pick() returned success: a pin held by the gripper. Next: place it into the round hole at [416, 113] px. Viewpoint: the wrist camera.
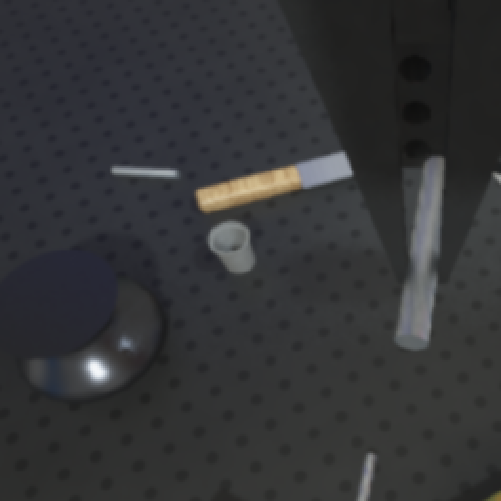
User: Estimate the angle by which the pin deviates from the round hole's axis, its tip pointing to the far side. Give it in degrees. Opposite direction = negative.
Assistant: 4
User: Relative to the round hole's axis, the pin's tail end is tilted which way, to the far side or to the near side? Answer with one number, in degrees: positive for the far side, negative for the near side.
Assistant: -4
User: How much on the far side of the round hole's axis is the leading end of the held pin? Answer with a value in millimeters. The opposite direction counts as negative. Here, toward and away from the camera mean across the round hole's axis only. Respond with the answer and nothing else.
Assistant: -2.2
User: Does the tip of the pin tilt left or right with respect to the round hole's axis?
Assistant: Right
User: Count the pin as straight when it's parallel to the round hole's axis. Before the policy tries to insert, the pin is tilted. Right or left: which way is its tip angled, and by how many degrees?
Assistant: Right, 7 degrees
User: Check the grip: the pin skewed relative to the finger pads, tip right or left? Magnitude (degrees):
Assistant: 7° right
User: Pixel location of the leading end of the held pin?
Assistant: [438, 167]
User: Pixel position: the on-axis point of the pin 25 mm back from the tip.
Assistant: [426, 243]
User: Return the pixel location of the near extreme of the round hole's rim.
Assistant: [415, 101]
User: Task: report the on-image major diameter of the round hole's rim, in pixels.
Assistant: 30
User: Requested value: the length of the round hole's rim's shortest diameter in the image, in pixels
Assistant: 22
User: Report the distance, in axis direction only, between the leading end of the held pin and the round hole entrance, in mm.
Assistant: 20.2
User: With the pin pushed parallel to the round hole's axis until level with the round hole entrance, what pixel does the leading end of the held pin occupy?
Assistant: [437, 107]
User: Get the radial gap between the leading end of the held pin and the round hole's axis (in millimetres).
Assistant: 6.5
